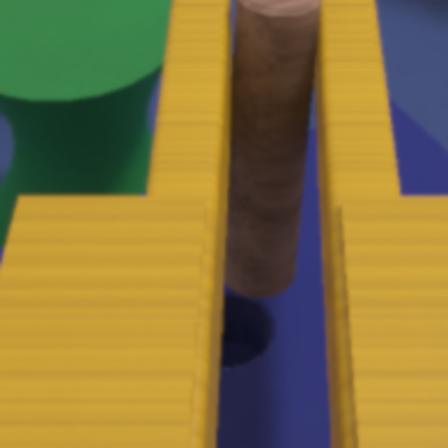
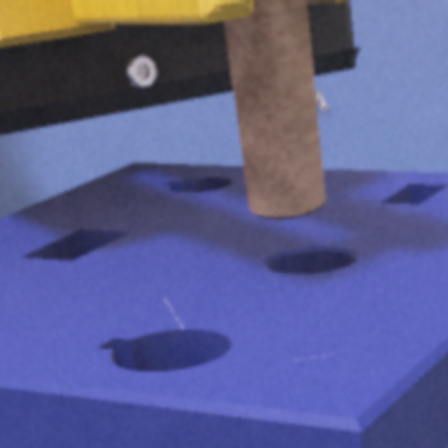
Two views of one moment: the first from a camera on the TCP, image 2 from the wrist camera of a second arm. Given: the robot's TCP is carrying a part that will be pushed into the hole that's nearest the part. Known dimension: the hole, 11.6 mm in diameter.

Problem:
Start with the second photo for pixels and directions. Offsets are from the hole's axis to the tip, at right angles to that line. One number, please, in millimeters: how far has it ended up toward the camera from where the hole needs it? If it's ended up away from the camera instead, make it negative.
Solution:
+3.7 mm
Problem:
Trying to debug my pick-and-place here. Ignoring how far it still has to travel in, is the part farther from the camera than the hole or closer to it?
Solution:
Closer
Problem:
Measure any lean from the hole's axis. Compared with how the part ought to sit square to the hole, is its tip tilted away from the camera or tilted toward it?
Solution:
Away from the camera
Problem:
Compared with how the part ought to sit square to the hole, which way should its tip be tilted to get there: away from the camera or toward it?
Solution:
Toward it
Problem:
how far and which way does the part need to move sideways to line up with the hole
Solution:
2.4 mm right
